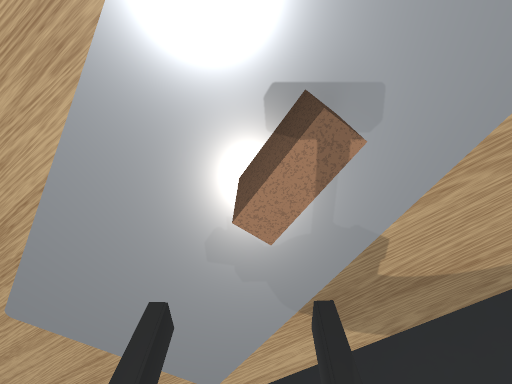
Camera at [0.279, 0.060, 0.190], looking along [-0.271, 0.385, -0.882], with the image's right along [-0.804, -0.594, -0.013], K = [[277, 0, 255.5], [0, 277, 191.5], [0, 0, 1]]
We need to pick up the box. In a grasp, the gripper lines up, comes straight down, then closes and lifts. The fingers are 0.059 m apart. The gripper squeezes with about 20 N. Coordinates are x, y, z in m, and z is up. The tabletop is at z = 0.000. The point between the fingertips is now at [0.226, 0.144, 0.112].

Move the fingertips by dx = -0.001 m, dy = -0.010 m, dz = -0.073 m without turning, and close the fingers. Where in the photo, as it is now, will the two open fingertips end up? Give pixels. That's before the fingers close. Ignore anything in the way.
[212, 208] and [305, 207]

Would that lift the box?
Yes.
